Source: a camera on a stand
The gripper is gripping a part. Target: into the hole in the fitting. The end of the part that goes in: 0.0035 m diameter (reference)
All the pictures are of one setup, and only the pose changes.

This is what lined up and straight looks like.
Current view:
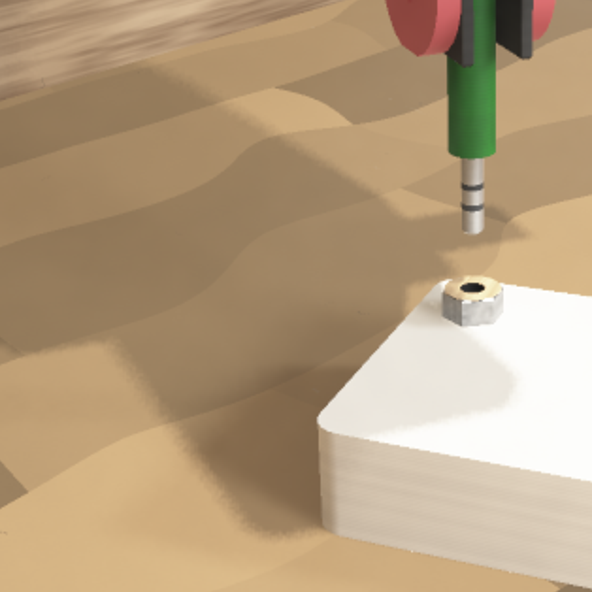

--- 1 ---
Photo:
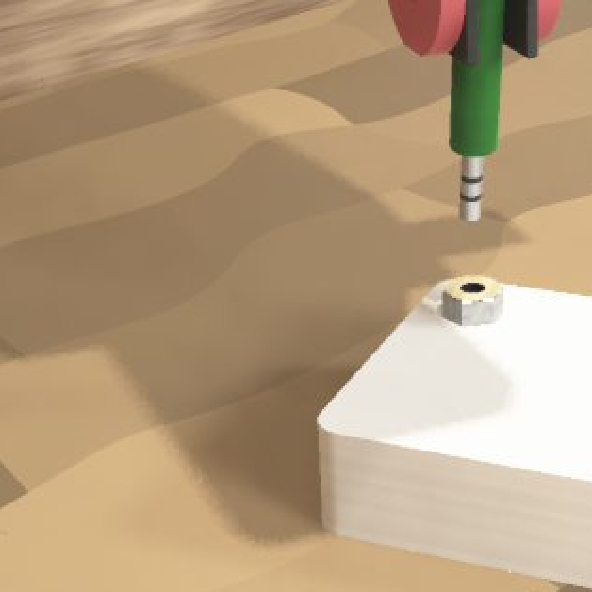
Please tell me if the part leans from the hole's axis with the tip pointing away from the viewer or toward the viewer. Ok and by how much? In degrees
away, 11 deg

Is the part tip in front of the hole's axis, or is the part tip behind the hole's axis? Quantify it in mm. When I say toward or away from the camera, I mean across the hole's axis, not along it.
behind, 3 mm

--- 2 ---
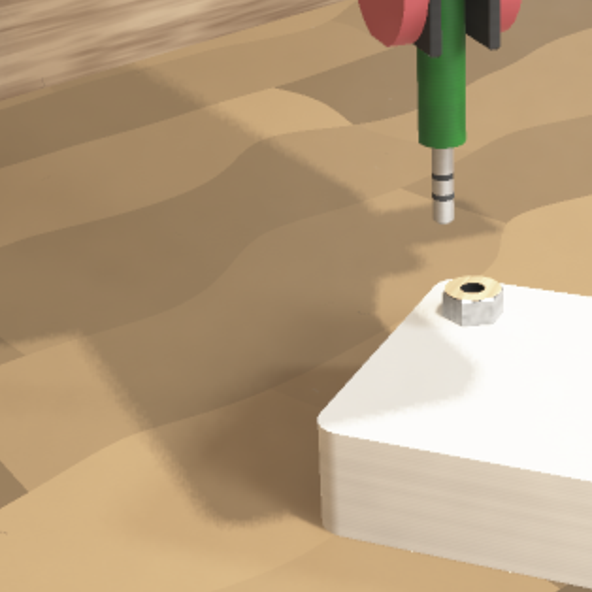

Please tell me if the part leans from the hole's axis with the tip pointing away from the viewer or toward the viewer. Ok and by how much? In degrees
0 deg

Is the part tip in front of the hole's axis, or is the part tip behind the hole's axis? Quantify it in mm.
behind, 2 mm

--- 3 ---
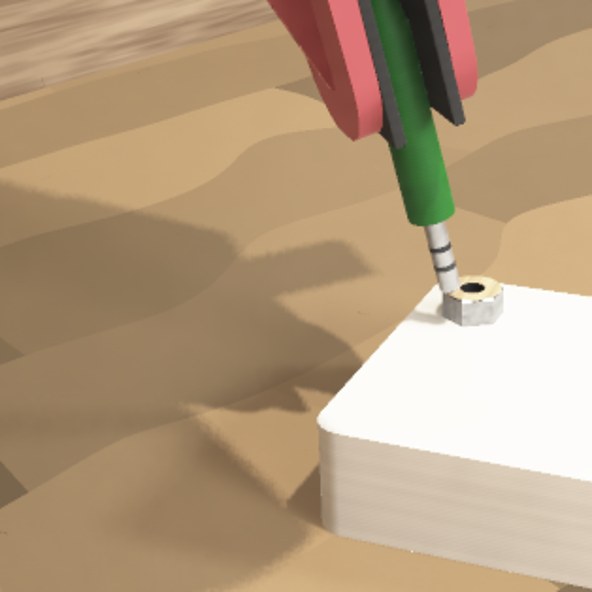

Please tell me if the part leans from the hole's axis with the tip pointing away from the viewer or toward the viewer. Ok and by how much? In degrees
away, 5 deg

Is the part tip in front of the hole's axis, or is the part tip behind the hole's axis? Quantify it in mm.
in front, 5 mm

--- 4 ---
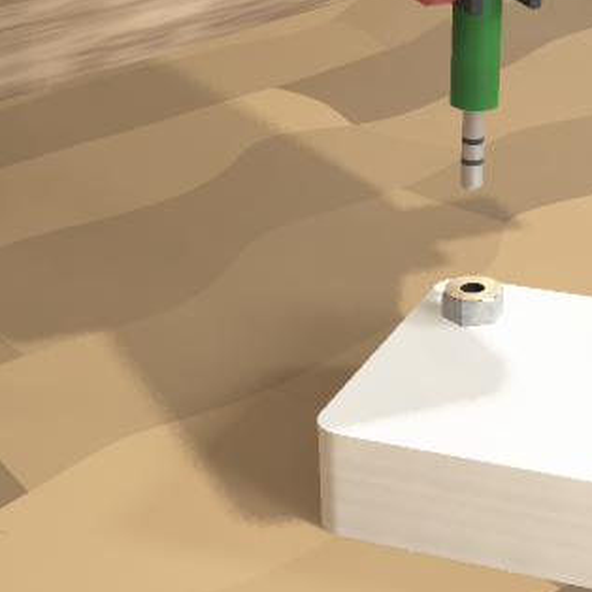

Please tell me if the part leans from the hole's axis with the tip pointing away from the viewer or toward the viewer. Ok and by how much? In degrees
toward, 1 deg

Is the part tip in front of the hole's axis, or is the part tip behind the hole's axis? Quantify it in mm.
0 mm

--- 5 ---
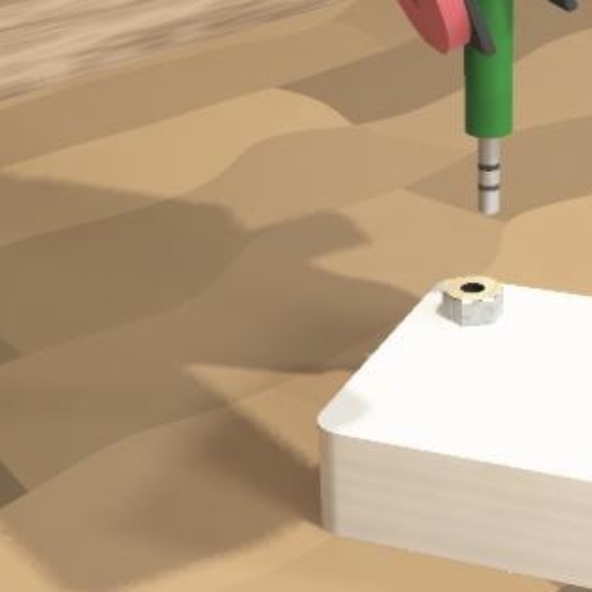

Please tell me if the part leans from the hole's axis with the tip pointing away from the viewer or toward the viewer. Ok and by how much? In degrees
0 deg

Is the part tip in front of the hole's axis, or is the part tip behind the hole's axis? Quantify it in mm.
behind, 1 mm

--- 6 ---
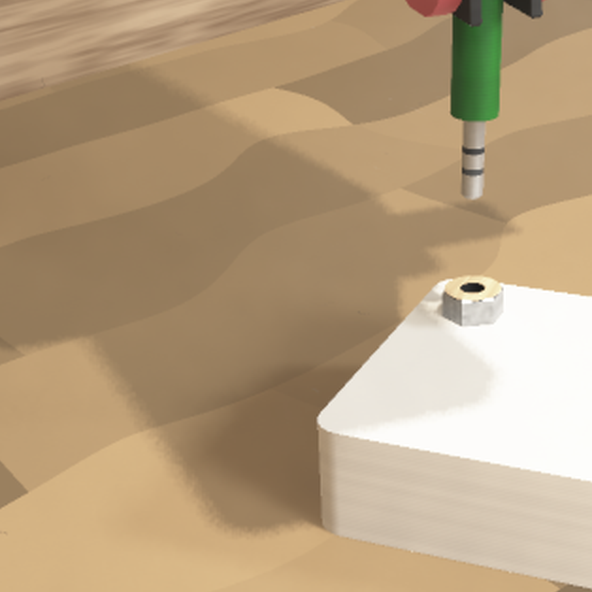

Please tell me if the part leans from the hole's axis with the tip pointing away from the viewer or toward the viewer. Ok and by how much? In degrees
0 deg

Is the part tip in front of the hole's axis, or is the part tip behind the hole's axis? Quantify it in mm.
in front, 1 mm

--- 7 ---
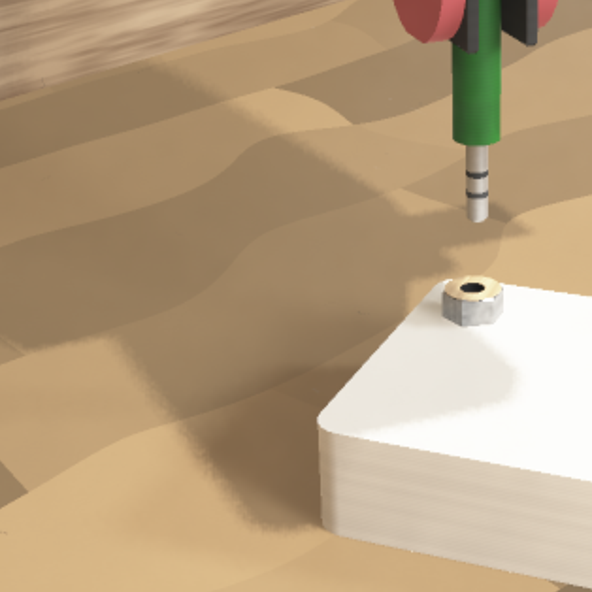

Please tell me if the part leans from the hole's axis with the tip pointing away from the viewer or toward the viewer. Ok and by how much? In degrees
0 deg

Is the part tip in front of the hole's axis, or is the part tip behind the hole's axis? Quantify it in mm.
behind, 1 mm
